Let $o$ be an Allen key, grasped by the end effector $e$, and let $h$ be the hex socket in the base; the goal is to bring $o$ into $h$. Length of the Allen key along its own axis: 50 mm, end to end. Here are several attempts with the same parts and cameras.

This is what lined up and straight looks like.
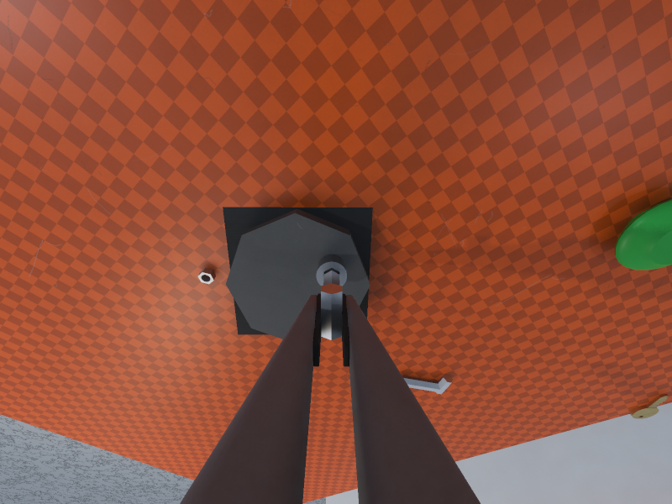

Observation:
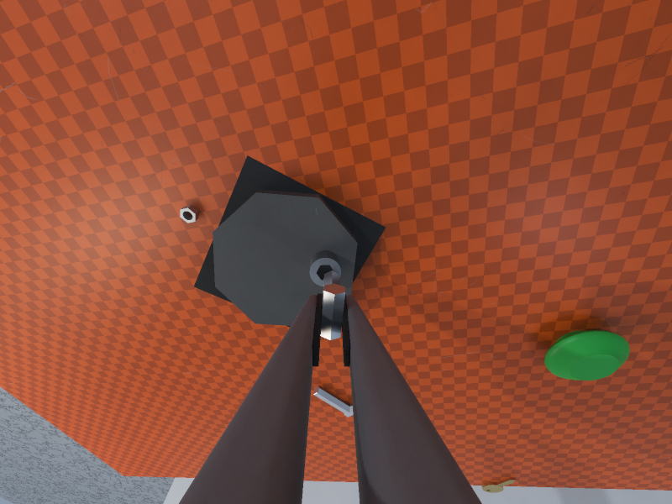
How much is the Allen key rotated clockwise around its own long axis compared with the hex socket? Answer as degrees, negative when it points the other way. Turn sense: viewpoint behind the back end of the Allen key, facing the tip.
-23
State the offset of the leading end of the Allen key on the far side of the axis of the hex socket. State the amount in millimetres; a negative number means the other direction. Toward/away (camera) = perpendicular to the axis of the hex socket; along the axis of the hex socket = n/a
3
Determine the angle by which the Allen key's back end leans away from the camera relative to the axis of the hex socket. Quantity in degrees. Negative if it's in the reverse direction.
0
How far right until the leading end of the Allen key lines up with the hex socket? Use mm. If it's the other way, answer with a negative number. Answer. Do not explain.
-3
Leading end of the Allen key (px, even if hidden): (331, 277)
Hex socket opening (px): (325, 272)
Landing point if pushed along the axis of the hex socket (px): (331, 277)

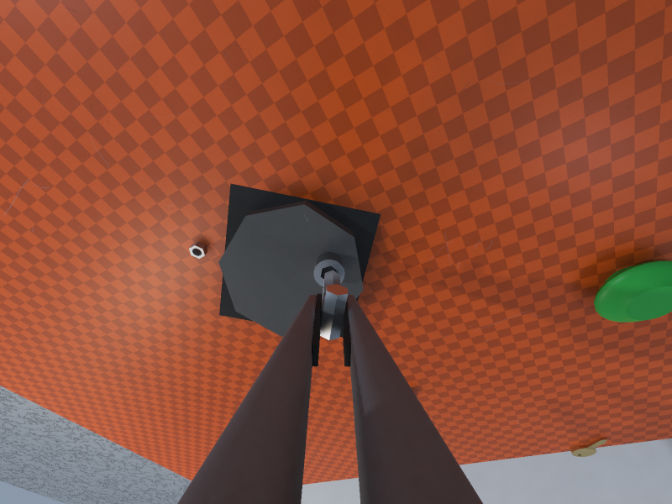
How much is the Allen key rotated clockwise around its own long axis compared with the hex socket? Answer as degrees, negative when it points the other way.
-3
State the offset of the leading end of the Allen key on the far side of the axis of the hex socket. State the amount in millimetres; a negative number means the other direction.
1
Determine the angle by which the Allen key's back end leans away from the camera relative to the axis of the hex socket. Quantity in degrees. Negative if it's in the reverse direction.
0
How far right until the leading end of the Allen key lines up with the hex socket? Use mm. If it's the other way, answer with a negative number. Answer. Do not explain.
-1
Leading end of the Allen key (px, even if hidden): (331, 277)
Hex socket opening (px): (329, 274)
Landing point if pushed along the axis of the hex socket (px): (331, 276)

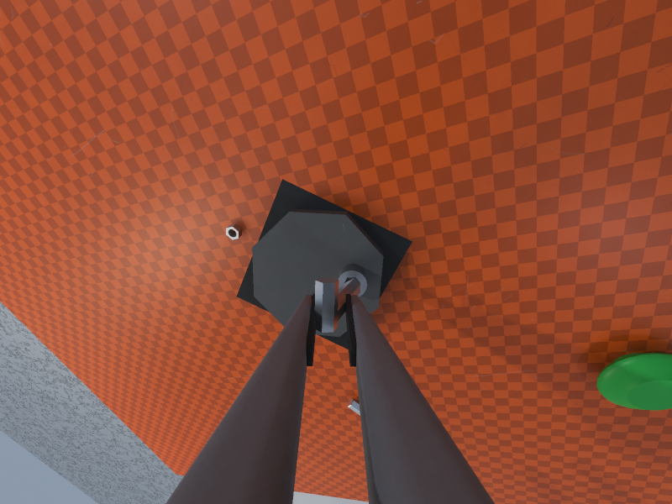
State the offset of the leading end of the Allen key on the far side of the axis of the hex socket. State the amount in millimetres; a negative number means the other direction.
-3
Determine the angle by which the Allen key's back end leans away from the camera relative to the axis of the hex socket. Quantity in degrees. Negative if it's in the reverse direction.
-5
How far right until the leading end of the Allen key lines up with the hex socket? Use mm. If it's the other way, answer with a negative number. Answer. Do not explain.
-1
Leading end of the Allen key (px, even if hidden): (353, 286)
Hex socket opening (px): (352, 284)
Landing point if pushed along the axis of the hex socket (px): (353, 280)

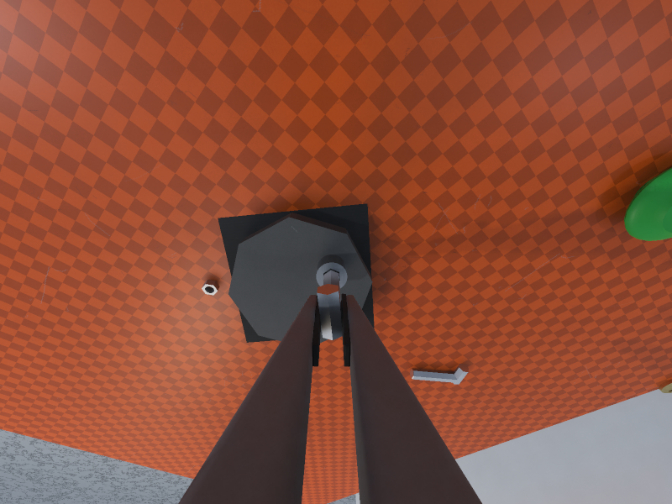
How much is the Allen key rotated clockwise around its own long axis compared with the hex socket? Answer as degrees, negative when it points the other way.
0
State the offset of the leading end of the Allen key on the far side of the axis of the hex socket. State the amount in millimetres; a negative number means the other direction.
0
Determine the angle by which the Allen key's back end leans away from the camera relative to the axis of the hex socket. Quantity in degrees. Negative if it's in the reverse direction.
0
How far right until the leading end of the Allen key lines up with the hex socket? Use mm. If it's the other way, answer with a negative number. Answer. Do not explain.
0
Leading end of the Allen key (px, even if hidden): (331, 277)
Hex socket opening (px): (331, 276)
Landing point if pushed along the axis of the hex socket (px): (331, 276)

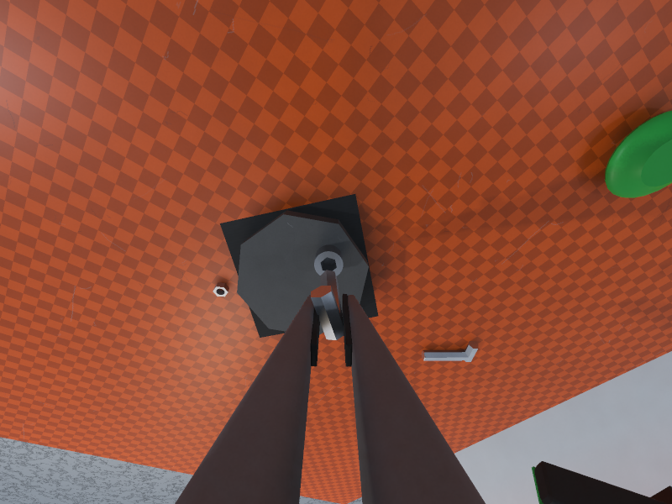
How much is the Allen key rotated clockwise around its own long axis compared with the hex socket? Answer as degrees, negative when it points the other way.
-5
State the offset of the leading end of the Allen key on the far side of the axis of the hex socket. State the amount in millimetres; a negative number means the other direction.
1
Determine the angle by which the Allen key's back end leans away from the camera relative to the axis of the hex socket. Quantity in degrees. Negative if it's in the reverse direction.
1
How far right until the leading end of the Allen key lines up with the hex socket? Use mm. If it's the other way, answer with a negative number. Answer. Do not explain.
0
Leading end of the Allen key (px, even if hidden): (328, 276)
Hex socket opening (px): (328, 265)
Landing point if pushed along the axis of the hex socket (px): (329, 267)

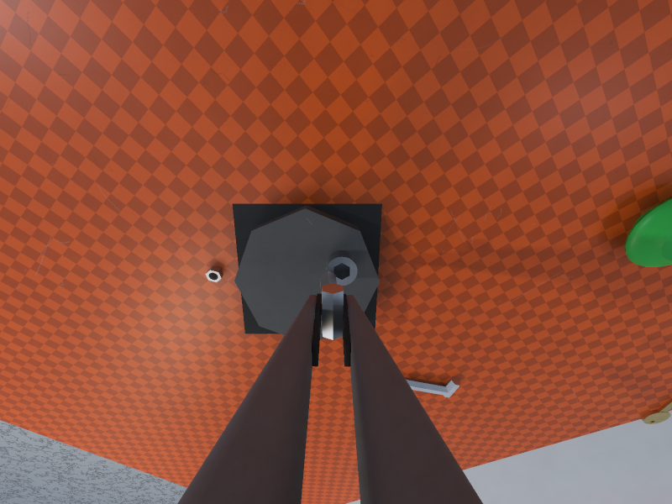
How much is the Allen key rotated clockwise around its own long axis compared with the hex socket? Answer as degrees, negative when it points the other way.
0
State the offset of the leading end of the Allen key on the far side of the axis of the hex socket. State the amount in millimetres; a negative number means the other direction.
3
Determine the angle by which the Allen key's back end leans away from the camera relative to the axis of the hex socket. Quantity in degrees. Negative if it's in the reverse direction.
2
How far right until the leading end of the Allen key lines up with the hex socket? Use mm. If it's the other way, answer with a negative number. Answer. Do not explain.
8
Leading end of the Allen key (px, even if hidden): (327, 278)
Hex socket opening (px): (341, 271)
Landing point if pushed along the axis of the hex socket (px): (327, 276)

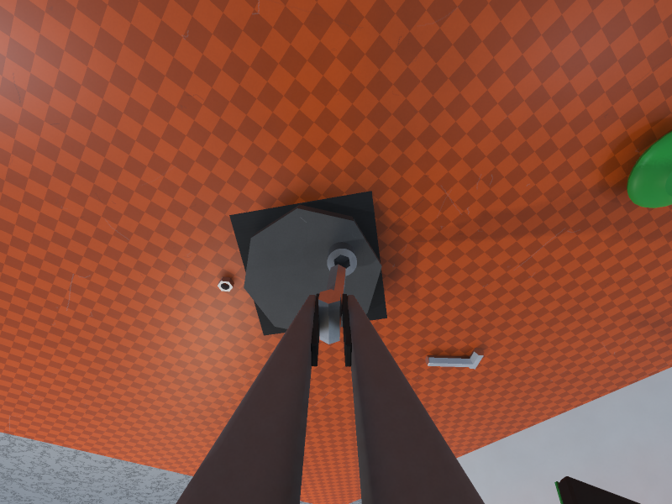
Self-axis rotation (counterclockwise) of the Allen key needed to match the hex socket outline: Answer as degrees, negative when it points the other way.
10
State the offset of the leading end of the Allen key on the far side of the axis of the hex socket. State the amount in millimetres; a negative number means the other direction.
1
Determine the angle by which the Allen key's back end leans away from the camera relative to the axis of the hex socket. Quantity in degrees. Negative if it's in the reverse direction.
8
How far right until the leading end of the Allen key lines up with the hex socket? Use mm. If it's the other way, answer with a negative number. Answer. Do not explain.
2
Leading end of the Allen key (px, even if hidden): (338, 271)
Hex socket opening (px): (342, 262)
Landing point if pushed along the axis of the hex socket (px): (338, 265)
